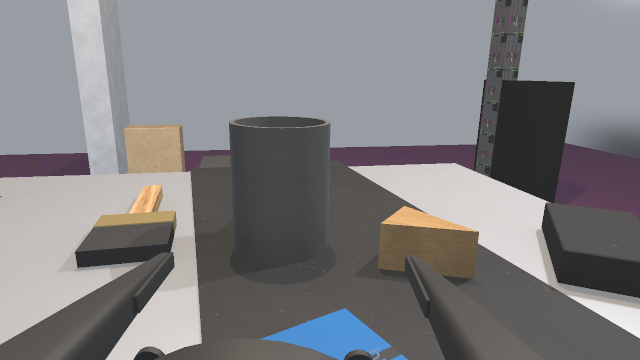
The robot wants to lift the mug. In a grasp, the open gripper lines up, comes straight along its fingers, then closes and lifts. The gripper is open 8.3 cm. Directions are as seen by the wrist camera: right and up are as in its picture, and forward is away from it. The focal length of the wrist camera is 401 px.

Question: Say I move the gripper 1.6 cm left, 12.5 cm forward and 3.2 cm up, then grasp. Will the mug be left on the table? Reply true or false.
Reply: true

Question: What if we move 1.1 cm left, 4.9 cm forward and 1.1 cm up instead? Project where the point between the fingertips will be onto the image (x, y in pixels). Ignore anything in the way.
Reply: (274, 218)

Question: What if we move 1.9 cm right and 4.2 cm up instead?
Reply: (342, 143)
